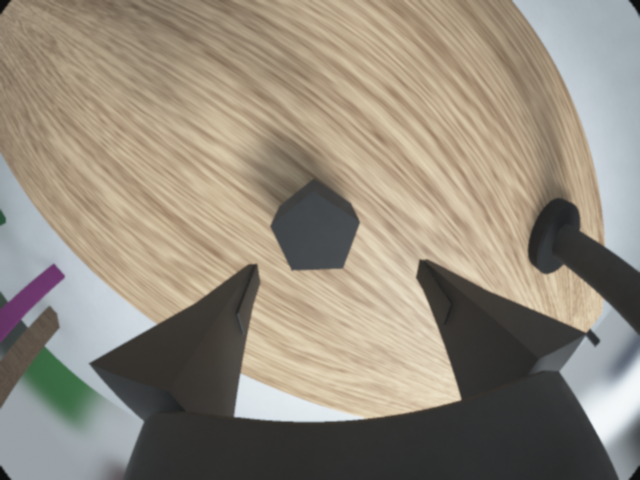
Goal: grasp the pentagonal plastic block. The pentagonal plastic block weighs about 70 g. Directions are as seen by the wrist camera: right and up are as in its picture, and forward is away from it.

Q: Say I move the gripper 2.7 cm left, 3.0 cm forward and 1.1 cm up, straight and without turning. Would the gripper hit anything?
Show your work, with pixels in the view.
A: Path of the gripper's tip: (340, 271) to (288, 245)
Height above the table: 8.1 cm to 4.9 cm
Nothing is in the way.
Answer: No.

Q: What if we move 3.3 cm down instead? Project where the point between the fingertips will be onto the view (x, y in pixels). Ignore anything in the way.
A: (339, 338)

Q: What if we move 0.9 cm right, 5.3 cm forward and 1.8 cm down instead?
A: (347, 287)

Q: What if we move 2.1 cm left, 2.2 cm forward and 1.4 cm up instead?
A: (298, 241)
